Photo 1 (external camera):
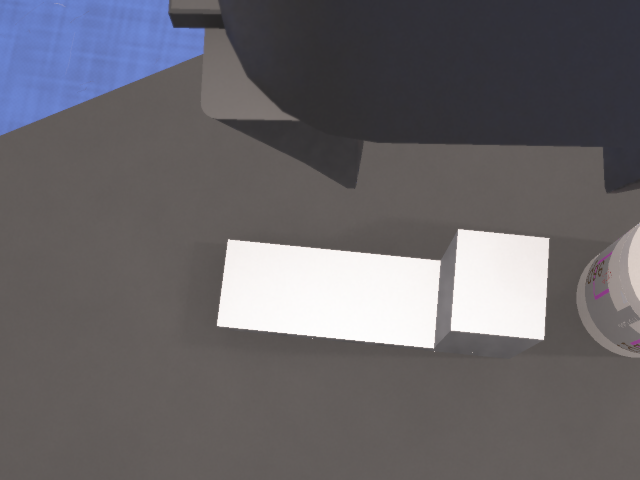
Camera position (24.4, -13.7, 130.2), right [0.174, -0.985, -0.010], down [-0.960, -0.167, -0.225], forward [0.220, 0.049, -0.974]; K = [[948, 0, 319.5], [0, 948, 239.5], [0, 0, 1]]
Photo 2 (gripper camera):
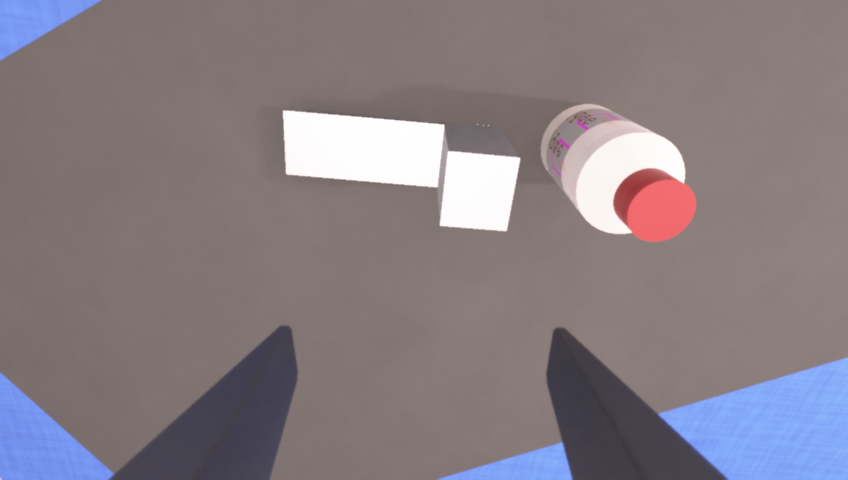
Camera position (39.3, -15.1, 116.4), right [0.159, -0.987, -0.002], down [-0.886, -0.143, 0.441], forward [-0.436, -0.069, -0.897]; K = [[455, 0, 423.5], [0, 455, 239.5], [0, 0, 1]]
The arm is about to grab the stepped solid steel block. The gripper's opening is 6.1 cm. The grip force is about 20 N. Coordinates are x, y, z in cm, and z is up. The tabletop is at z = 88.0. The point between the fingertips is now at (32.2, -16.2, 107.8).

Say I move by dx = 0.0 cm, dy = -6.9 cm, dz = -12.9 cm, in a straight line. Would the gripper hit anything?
Yes

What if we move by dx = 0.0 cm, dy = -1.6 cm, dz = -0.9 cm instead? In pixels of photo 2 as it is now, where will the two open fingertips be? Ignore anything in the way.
(366, 336) and (601, 337)

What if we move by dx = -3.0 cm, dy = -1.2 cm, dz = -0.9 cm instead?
(341, 418) and (553, 419)

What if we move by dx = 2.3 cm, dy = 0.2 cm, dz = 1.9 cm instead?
(259, 318) and (597, 320)
